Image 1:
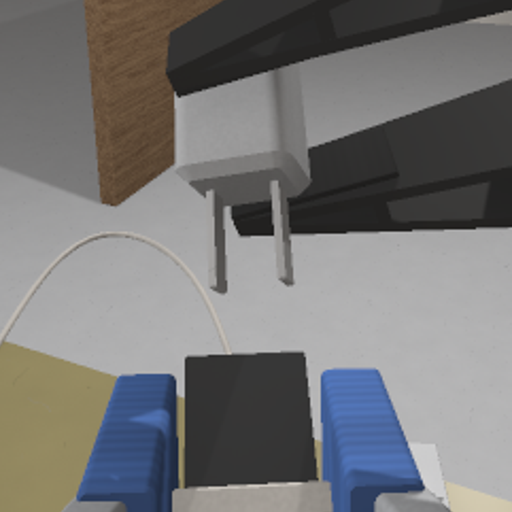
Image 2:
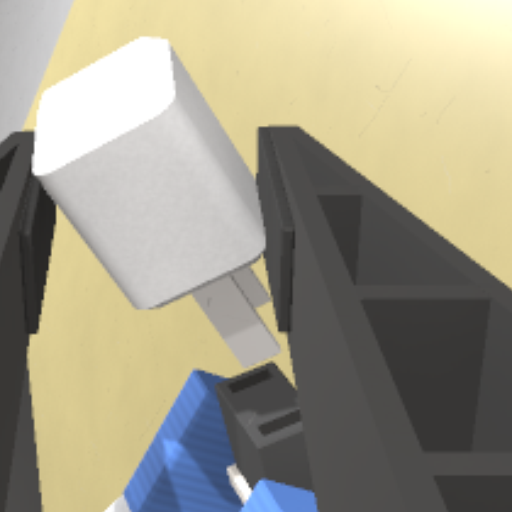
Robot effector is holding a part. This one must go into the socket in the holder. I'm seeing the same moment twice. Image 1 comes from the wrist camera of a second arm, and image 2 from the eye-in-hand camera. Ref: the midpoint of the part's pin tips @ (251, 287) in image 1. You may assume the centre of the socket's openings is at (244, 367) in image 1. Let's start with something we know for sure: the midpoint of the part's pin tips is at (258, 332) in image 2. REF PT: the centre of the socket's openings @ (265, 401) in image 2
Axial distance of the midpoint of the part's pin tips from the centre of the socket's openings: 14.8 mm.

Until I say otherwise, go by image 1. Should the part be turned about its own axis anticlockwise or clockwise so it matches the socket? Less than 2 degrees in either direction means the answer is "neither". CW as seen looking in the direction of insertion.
Anticlockwise
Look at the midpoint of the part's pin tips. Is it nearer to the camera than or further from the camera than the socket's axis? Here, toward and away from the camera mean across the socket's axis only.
Further
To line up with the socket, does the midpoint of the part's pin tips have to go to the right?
No
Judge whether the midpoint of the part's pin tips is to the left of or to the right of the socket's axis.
Right
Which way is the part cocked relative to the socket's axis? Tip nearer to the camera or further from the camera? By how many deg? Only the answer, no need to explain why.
Further, 16.8 degrees
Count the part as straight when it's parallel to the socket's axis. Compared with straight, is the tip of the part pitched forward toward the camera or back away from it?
The tip is pitched back away from the camera.
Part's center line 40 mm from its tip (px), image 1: (240, 87)
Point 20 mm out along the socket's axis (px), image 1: (239, 258)
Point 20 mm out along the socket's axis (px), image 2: (240, 301)
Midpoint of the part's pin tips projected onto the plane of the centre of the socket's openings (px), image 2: (276, 405)
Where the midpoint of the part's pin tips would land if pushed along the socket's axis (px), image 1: (256, 369)
